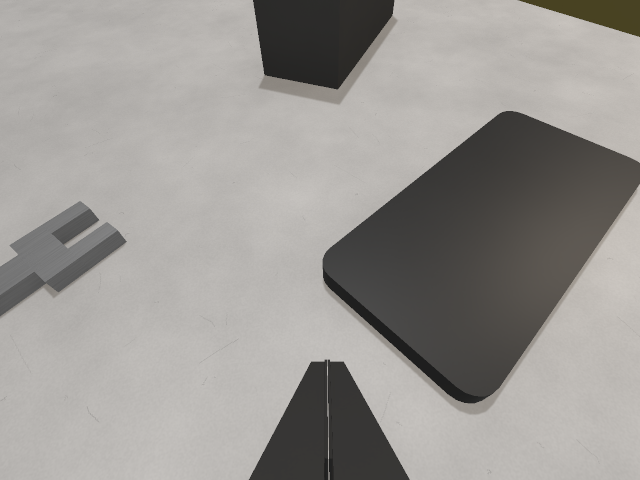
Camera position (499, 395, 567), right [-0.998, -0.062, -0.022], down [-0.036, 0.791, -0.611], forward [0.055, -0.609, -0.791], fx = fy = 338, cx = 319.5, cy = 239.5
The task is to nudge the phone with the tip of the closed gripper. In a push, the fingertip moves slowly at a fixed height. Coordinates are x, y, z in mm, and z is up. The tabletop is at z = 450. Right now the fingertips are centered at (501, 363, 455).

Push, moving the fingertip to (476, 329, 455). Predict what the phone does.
It slides along with almost no turn.
